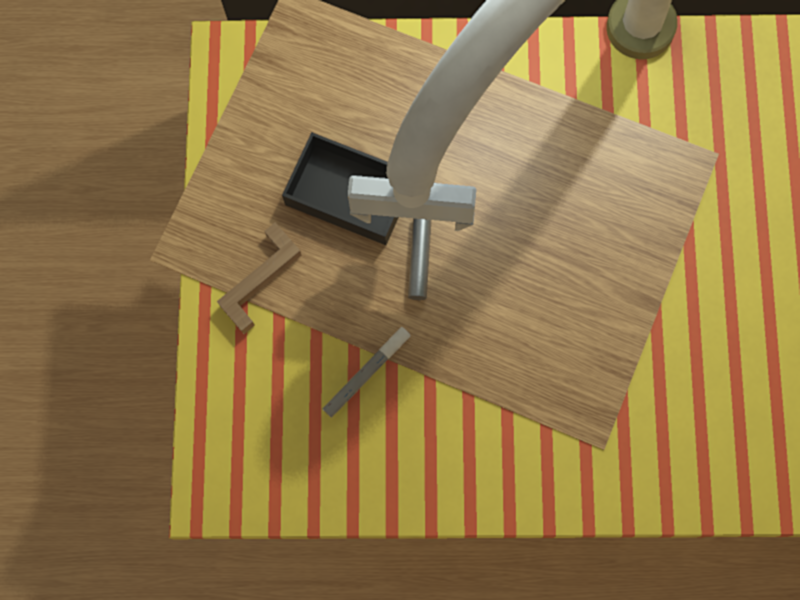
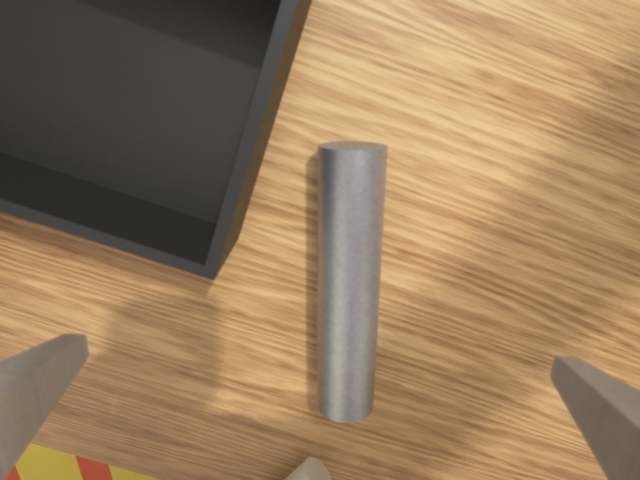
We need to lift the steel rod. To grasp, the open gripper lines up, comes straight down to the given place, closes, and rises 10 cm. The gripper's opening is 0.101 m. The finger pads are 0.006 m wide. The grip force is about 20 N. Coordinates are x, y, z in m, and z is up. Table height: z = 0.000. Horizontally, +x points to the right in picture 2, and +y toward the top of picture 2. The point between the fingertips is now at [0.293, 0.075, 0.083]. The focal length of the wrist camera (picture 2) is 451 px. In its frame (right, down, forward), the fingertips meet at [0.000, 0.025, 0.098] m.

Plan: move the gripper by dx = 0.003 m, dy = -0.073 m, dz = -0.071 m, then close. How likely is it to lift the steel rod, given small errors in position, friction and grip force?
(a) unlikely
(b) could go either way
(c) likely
b

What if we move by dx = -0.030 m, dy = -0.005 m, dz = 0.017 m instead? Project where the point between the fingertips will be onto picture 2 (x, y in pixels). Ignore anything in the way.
[156, 428]

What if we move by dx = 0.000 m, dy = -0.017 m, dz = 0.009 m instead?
[317, 450]
